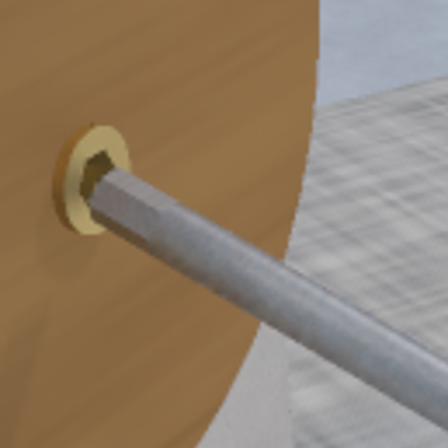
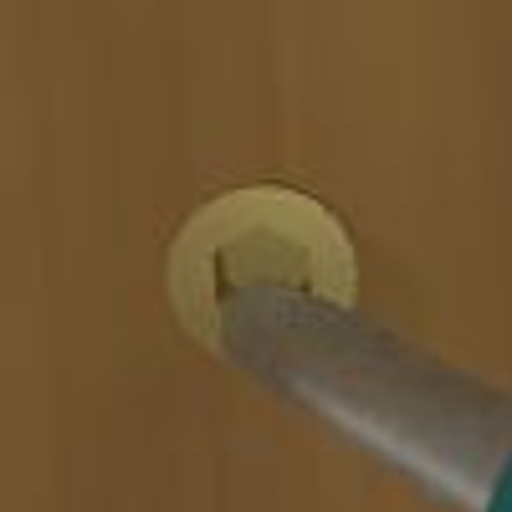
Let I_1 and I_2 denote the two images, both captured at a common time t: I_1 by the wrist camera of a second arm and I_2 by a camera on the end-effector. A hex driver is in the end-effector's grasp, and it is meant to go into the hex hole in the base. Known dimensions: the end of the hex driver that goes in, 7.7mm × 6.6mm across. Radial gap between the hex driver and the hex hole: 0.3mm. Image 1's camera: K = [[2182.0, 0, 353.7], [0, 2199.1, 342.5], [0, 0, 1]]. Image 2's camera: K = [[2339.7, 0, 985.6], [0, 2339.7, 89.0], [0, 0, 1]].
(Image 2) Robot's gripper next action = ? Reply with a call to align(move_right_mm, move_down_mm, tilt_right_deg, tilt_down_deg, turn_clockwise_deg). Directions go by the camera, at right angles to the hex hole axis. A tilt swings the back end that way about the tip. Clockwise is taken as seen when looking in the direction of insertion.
align(0.0, -3.0, -20, 1, 0)
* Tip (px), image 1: (102, 191)
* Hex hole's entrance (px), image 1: (97, 180)
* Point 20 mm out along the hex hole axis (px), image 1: (226, 206)
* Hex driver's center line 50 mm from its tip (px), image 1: (430, 385)
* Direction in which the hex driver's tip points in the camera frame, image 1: [-0.83, -0.49, 0.27]
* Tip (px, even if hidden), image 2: (261, 322)
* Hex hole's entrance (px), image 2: (263, 276)
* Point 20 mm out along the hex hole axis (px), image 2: (245, 336)
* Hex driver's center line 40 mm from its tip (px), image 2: (454, 435)
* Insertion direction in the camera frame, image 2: [-0.23, -0.13, 0.96]
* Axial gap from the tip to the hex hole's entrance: 2.9 mm
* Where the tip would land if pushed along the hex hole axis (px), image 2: (264, 314)
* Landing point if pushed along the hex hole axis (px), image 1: (84, 188)

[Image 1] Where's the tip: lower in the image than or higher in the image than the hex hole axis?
Lower

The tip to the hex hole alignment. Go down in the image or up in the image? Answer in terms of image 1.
Up
